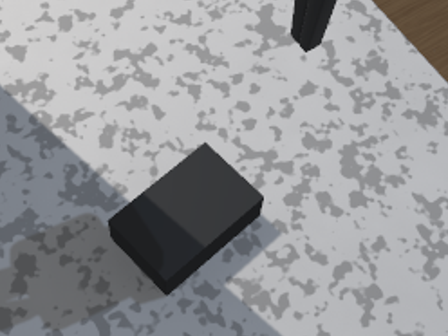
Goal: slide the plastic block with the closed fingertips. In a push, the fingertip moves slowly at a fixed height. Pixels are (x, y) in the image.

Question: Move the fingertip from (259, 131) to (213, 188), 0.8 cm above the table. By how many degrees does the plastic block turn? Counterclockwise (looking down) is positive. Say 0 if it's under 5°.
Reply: 0

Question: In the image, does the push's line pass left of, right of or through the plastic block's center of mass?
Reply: Through it

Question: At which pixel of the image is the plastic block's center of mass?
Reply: (186, 217)

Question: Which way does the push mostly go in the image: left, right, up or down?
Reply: down
